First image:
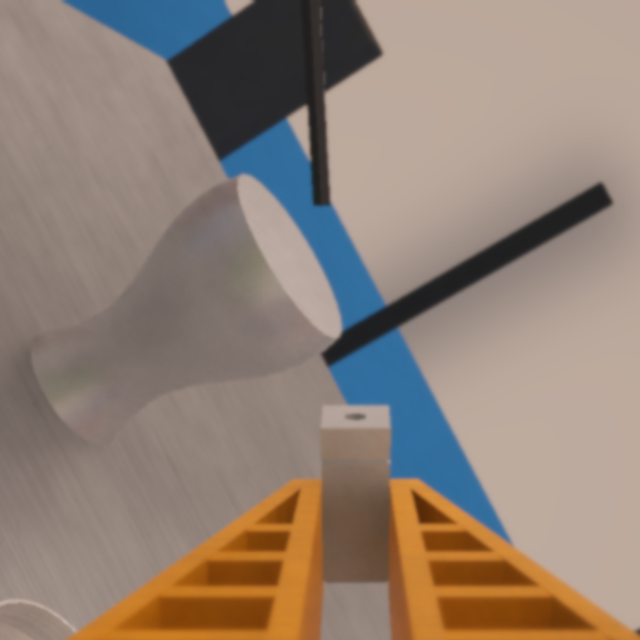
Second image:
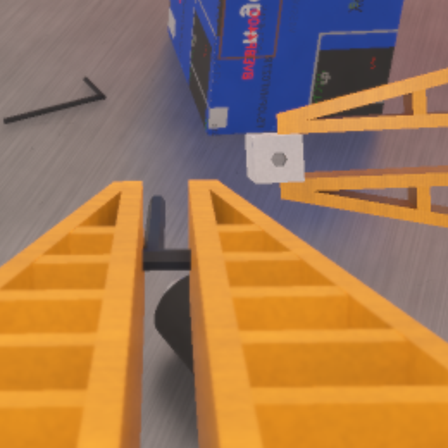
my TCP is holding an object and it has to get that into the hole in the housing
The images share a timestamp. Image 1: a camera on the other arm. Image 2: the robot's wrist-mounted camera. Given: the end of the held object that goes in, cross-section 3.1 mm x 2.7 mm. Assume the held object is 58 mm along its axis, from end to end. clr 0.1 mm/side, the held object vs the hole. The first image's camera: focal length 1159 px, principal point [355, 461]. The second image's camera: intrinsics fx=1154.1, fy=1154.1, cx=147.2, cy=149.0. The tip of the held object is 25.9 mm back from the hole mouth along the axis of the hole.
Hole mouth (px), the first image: [355, 416]
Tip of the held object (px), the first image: [322, 205]
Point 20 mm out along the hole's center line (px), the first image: [355, 276]
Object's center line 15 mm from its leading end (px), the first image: [316, 103]
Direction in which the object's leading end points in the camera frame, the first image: [0.05, 0.94, 0.34]
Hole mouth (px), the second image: [279, 159]
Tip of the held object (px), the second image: [157, 202]
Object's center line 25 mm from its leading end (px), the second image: [155, 223]
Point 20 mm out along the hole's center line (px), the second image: [290, 164]
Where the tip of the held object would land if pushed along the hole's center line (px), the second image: [157, 191]
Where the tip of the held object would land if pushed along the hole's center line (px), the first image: [323, 367]
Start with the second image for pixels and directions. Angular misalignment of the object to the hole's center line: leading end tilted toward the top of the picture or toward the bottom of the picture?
Up
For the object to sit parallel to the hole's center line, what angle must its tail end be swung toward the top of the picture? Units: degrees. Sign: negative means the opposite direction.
+3
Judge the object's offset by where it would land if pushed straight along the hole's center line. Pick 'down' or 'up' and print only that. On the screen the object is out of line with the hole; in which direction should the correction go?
up
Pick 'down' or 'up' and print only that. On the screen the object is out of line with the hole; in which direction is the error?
down
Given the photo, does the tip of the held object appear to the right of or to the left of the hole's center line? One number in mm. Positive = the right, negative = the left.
-25.0
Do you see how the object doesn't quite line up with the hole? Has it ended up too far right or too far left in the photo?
It's ended up too far left.
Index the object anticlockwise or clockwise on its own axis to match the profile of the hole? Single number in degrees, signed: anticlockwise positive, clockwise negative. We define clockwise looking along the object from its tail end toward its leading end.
+2
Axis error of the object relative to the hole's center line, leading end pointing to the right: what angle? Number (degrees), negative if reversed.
+1
